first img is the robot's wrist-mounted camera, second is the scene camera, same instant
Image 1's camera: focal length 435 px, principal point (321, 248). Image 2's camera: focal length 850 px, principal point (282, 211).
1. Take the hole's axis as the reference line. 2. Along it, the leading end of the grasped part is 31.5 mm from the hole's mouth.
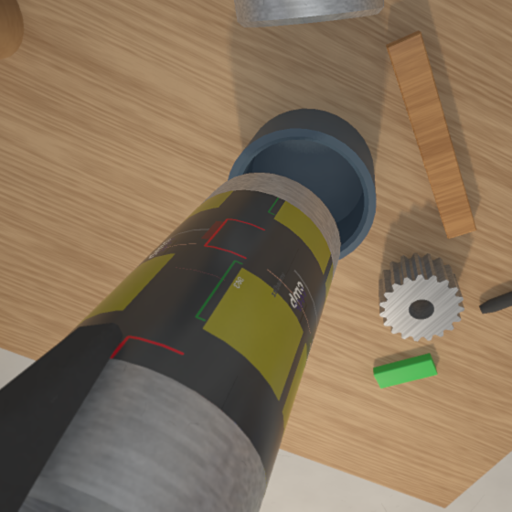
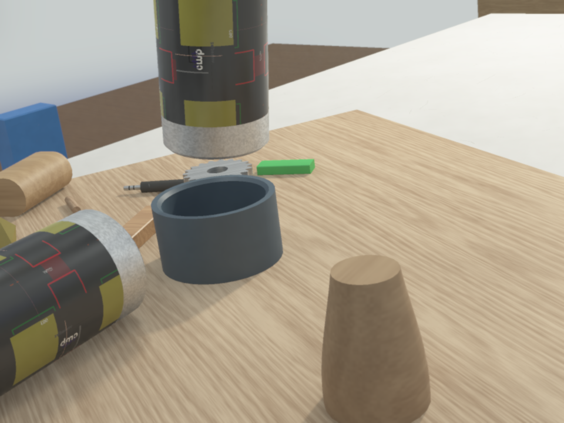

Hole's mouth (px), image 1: (300, 204)
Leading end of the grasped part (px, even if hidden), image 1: (271, 237)
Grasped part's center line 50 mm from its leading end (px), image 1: (223, 317)
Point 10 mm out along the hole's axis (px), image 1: (297, 213)
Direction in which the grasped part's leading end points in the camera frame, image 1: [0.20, -0.51, 0.84]
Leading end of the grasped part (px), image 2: (216, 142)
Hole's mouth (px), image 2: (213, 195)
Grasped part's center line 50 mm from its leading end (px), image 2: (212, 51)
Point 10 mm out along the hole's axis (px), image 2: (210, 178)
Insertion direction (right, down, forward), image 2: [0.12, 0.93, 0.35]
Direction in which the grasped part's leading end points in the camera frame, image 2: [0.01, 0.91, 0.41]
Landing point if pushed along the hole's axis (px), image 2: (224, 196)
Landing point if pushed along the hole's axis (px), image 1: (283, 205)
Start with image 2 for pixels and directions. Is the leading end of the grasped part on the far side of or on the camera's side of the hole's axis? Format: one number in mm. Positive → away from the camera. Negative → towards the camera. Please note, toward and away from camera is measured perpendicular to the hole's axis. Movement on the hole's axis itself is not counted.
-5.0
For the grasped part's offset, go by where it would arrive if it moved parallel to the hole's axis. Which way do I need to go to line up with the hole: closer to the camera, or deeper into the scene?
Deeper into the scene.
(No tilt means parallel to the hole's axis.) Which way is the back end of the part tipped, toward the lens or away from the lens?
Toward the lens
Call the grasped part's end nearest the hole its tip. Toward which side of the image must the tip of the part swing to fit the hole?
Right
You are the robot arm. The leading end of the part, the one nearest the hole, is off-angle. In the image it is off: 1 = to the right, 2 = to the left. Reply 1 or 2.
2
